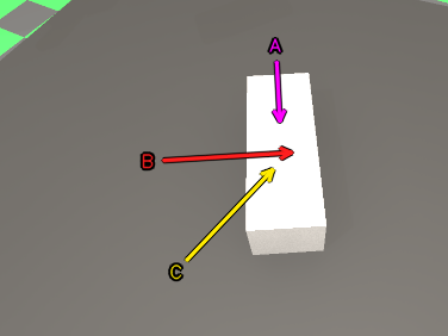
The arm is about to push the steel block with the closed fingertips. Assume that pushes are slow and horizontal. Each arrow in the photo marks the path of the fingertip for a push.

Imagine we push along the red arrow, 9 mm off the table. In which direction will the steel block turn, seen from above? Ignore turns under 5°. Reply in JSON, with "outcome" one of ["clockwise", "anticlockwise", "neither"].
{"outcome": "clockwise"}
